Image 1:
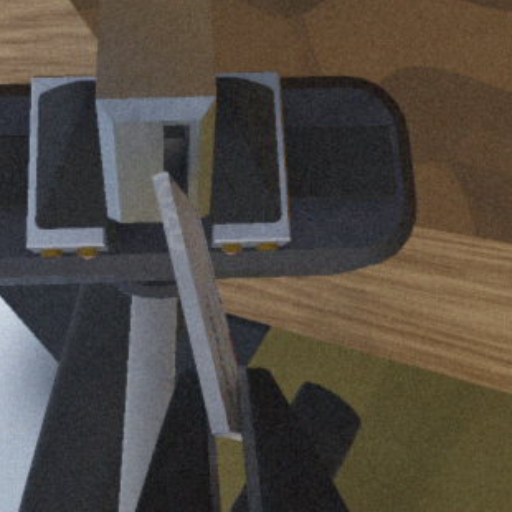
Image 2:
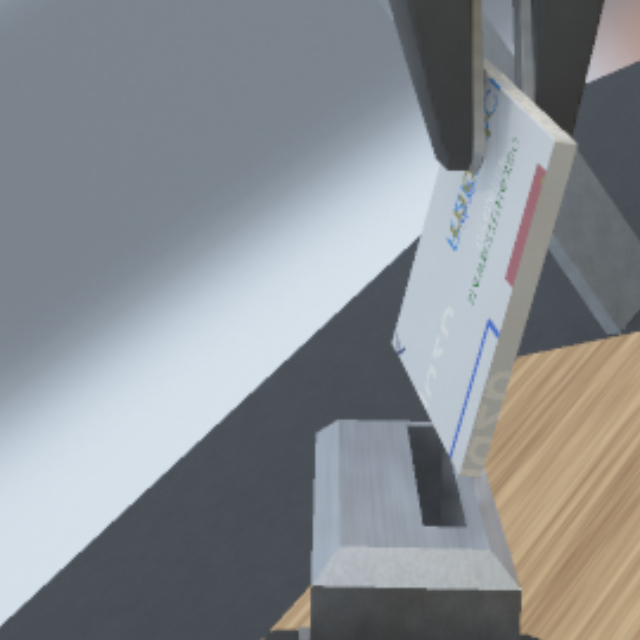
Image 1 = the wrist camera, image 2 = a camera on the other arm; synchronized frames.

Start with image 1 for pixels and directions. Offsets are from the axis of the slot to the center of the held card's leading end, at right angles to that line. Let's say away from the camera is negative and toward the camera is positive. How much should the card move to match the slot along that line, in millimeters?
-3 mm

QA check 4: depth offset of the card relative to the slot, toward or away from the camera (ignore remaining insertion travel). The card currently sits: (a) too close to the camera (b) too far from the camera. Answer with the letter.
a

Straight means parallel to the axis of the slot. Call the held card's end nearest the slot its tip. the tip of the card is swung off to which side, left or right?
left

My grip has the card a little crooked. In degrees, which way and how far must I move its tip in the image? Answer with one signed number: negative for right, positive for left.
-12°

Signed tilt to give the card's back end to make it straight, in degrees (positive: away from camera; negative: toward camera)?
-11°

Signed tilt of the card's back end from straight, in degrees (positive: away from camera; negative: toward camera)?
+11°

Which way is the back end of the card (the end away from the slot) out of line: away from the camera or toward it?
Away from the camera
